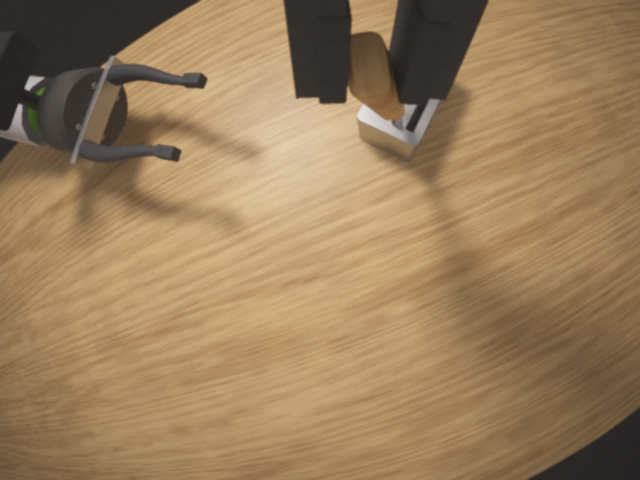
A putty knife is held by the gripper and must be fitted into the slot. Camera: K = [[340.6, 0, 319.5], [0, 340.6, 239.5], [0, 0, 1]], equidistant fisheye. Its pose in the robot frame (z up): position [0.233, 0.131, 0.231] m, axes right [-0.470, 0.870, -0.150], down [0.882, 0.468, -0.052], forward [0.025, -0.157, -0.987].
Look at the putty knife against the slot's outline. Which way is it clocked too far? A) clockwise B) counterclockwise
B
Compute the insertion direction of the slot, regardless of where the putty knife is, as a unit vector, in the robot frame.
[0.00, 0.00, -1.00]
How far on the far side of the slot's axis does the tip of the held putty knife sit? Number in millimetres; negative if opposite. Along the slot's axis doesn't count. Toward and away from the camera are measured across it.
-7.4
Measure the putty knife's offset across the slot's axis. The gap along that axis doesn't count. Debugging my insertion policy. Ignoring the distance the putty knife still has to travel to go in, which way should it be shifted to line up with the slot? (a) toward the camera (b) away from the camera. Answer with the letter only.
b
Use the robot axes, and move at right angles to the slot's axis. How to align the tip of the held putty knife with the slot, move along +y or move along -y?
+y
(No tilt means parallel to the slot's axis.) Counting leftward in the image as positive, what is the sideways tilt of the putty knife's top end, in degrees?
4.3°
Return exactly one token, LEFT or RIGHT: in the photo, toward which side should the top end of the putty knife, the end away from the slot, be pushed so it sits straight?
RIGHT
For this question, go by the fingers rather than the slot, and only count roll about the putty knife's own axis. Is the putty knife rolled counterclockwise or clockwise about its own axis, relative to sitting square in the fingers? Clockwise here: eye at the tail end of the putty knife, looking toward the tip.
Counterclockwise
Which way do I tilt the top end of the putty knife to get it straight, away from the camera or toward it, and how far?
Away from the camera, 19.2 degrees
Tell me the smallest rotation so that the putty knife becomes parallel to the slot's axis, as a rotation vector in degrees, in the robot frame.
[0, -20, 0]
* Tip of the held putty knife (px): (401, 114)
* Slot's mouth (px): (417, 113)
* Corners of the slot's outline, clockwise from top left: (422, 95), (429, 99), (413, 132), (405, 128)
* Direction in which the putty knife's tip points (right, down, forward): [0.30, -0.25, 0.92]
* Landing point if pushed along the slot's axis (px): (400, 119)
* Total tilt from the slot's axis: 19.7 degrees
